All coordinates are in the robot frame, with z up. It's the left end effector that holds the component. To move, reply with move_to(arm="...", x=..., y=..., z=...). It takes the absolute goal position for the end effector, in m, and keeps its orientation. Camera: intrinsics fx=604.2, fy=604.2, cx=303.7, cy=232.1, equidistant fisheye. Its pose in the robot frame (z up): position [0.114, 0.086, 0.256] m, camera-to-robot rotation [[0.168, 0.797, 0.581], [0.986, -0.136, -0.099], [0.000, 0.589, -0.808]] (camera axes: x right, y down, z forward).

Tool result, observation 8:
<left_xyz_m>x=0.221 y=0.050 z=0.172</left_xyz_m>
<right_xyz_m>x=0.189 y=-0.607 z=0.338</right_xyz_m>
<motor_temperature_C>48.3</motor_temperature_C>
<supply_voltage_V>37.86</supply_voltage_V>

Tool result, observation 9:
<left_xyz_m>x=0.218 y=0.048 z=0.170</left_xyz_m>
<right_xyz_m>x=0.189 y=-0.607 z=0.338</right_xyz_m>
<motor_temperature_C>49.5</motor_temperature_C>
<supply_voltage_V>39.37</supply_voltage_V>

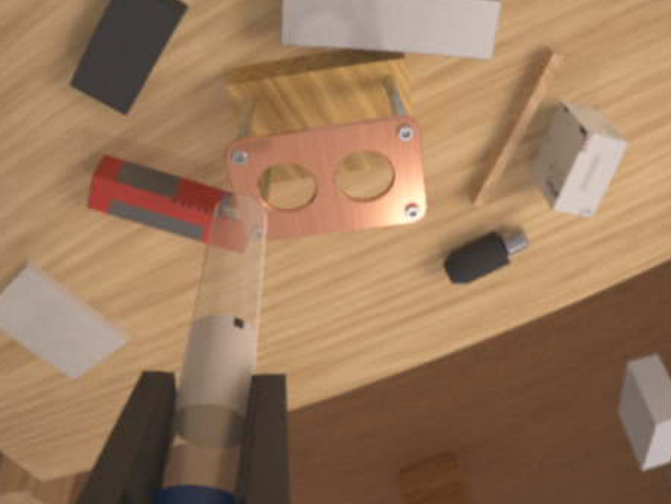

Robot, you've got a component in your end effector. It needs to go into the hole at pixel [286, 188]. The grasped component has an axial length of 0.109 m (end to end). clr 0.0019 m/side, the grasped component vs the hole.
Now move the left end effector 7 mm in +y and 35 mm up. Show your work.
Now at x=0.218 y=0.048 z=0.170
Move by x=0.000 y=0.007 z=0.035
x: 0.218 + 0.000 = 0.218
y: 0.048 + 0.007 = 0.055
z: 0.170 + 0.035 = 0.205
Answer: move_to(arm="left", x=0.218, y=0.055, z=0.205)
